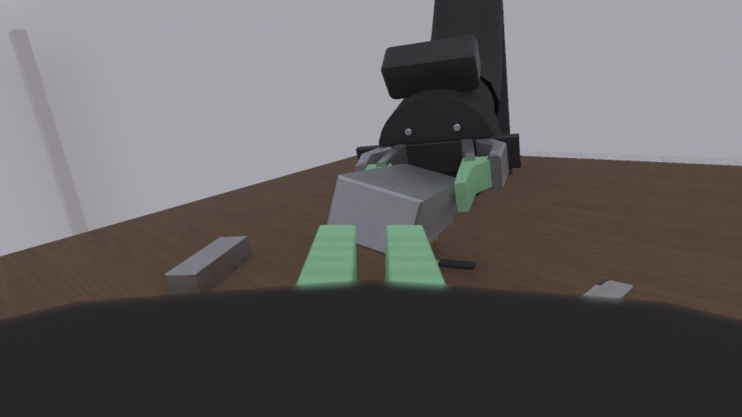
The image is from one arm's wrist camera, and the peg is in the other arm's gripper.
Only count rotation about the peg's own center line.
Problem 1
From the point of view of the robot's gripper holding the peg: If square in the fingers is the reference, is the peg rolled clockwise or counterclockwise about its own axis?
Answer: Counterclockwise
